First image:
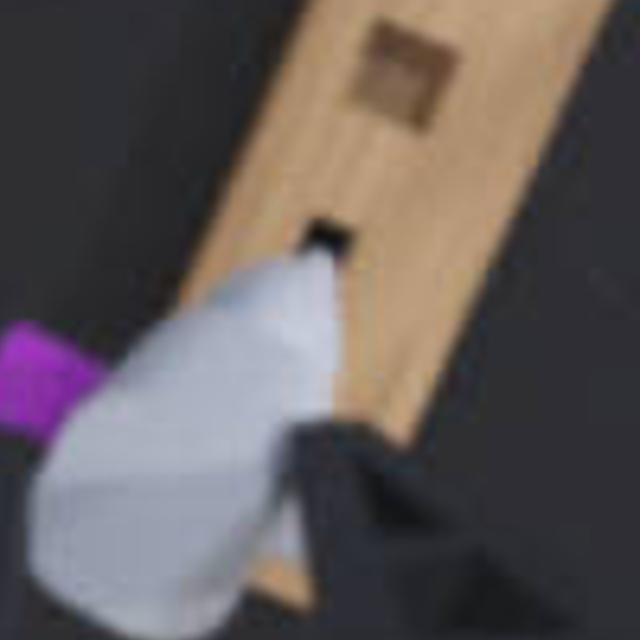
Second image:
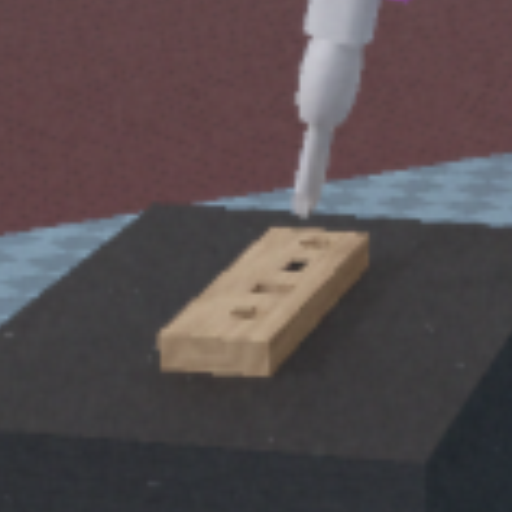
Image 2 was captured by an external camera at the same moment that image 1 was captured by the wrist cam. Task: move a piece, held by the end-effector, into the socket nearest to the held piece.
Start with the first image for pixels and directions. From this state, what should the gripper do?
Swing the piece's tail end 9° to the right and 7° further from the camera, pivoting on its leading end. Twist it 2° anticlockwise, as seen from its tail end. Shift the piece 1.9 mm to the right. Then guide it straight in.
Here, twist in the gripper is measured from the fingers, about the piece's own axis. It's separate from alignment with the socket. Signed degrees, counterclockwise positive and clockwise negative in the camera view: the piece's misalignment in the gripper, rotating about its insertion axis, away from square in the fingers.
-27°
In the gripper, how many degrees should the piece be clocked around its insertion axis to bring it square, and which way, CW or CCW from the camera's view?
27° CCW
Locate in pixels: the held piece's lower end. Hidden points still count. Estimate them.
(300, 305)
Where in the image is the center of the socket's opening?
(315, 267)
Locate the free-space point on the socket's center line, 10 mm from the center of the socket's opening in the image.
(320, 296)
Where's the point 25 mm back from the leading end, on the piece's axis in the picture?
(258, 364)
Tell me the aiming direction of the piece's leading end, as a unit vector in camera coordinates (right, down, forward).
[0.18, -0.13, 0.98]
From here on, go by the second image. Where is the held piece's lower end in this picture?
(304, 212)
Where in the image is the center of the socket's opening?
(296, 265)
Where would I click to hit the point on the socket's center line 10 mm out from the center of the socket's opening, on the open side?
(295, 224)
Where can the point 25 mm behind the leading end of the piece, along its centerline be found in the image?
(323, 111)
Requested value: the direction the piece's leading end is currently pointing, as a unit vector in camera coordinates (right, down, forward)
[-0.22, 0.92, 0.31]
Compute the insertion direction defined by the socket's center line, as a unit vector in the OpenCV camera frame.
[-0.03, 0.96, 0.29]
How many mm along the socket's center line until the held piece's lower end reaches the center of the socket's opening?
12.7 mm
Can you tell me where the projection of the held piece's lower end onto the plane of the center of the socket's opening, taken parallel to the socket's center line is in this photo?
(304, 265)
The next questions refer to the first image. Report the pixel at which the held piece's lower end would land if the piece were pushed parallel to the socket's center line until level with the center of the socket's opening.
(294, 267)
